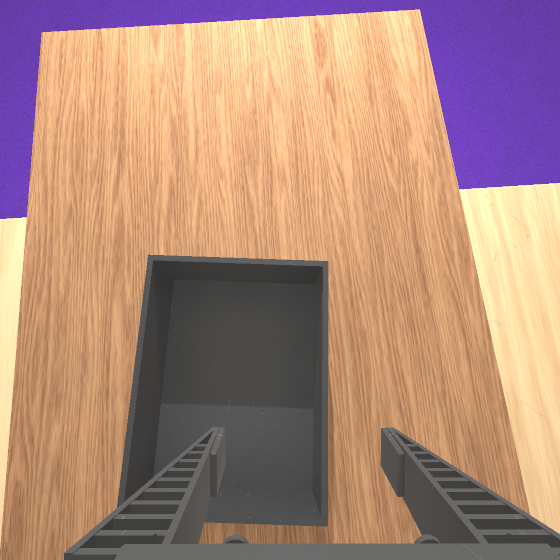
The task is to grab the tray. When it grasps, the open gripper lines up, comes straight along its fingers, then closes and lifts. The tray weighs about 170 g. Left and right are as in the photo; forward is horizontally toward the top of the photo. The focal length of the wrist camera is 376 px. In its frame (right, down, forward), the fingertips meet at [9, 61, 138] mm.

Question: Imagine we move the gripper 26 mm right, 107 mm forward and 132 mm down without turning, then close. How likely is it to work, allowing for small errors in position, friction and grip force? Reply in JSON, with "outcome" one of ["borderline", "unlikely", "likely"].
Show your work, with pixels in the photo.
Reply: Open fingertips: [286, 265] and [359, 265]
Their height above the table: 32 mm
Way in: a finger hits the tray at [286, 265].
Answer: {"outcome": "unlikely"}

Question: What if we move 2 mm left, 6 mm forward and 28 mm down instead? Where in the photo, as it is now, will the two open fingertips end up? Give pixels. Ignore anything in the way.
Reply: [228, 419] and [357, 419]

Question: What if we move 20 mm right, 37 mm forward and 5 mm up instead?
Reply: [280, 343] and [431, 344]
